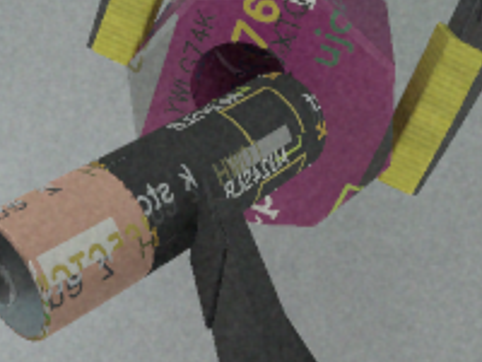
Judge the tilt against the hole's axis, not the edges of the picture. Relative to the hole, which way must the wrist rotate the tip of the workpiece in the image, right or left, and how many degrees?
Left, 30 degrees
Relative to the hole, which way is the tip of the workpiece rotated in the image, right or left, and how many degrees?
Right, 30 degrees
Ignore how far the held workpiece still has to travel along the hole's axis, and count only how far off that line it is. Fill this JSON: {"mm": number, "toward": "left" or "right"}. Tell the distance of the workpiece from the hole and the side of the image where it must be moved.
{"mm": 10.9, "toward": "left"}
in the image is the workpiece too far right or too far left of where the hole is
too far right
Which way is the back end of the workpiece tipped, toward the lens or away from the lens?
Away from the lens
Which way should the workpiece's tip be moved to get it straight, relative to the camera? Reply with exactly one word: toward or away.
away
